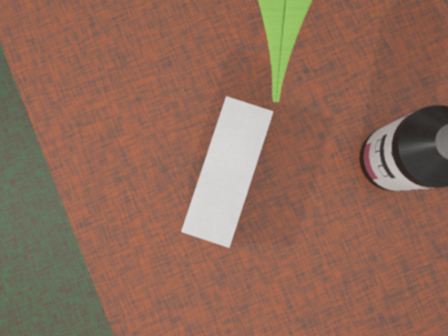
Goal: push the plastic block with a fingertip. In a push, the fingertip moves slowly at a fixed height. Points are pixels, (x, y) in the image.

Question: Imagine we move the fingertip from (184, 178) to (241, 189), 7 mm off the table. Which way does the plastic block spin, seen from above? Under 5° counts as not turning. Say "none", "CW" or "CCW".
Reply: CCW

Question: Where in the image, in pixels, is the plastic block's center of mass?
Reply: (227, 172)

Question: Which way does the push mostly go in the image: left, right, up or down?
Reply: right
